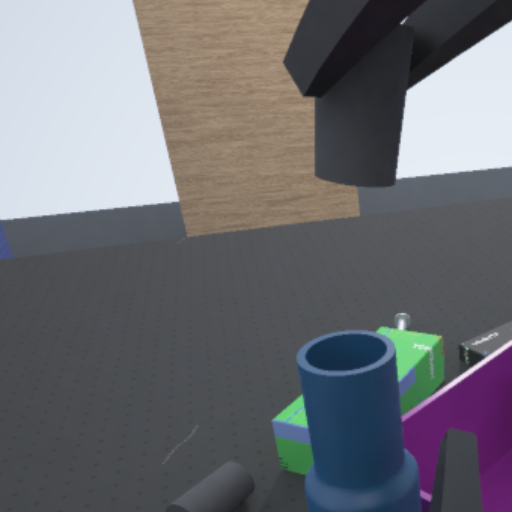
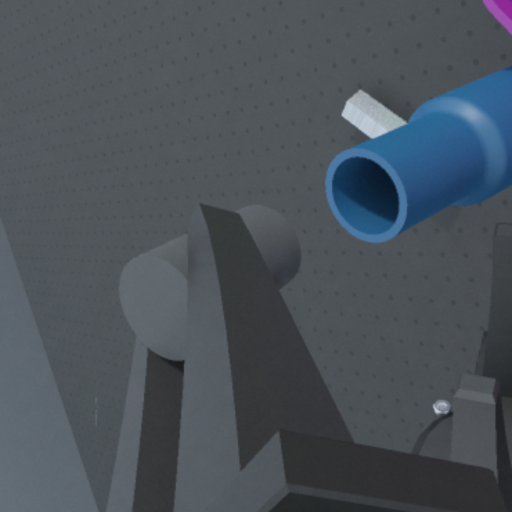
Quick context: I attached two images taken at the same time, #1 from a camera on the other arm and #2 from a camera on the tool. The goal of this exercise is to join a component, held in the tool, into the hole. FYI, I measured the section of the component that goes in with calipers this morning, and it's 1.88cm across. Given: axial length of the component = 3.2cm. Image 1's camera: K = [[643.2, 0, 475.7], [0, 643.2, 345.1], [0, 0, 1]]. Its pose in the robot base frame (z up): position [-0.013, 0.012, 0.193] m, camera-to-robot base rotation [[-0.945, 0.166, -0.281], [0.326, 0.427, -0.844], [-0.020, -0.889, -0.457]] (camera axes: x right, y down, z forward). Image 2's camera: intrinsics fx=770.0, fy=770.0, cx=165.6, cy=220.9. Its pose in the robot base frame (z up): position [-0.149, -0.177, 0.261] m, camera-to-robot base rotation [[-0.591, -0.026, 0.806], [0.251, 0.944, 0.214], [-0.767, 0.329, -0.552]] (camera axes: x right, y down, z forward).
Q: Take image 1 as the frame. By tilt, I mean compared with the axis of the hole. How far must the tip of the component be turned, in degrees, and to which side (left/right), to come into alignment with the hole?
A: 10 degrees, right

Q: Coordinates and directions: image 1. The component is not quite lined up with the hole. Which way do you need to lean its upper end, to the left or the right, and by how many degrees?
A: To the left, 10°

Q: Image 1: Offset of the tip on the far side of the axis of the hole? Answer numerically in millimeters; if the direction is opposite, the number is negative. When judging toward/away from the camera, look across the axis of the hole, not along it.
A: 3

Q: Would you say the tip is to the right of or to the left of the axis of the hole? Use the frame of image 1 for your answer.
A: right

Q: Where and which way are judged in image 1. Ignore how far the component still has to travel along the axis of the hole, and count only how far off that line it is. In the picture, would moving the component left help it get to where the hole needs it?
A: Yes

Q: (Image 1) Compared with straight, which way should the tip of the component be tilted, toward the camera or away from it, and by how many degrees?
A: Away from the camera, 2°

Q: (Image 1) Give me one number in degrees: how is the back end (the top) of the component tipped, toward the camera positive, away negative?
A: -2°
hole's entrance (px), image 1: (346, 351)
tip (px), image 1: (355, 178)
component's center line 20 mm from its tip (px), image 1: (361, 82)
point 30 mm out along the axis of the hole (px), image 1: (331, 232)
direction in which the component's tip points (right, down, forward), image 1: [-0.14, 0.91, 0.39]
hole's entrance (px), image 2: (364, 196)
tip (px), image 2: (263, 246)
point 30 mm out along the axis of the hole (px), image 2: (278, 238)
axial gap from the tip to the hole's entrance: 41 mm
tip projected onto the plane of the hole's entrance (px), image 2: (385, 185)
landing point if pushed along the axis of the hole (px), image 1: (372, 342)
